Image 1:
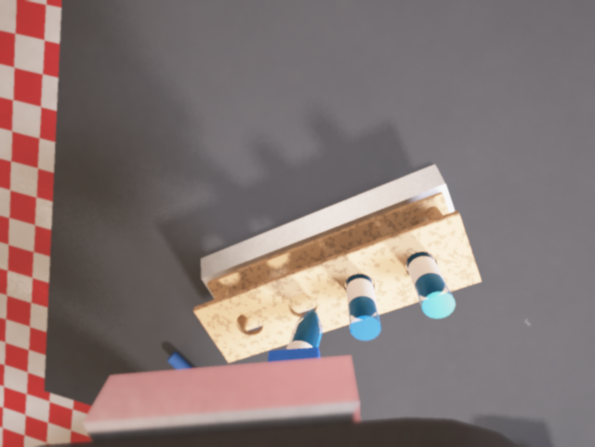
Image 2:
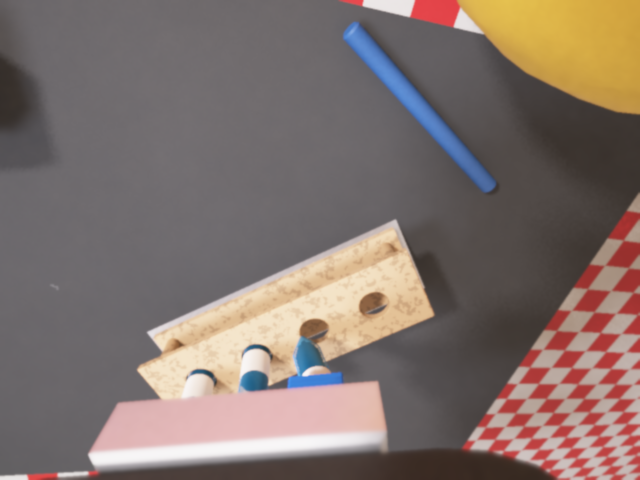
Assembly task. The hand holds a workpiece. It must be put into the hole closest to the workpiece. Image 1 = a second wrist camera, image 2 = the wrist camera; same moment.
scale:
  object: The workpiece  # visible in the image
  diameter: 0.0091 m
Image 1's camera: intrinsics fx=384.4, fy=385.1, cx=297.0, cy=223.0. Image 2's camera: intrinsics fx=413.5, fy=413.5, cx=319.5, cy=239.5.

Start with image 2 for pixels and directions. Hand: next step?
Swing the workpiece's back end 10 deg left, pivoting on its tip. Shift the workpiece 4.4 mm right. Then push it straight in.
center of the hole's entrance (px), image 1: (302, 306)
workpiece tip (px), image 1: (314, 312)
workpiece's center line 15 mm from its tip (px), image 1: (304, 341)
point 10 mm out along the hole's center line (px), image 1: (300, 324)
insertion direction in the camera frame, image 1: [0.07, -0.41, 0.91]
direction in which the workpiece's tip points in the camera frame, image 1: [0.24, -0.42, 0.88]
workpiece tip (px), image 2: (302, 339)
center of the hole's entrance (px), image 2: (314, 331)
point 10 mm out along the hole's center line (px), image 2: (316, 350)
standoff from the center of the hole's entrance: 3.4 mm
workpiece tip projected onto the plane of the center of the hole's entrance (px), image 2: (301, 332)
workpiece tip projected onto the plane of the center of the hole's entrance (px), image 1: (314, 306)
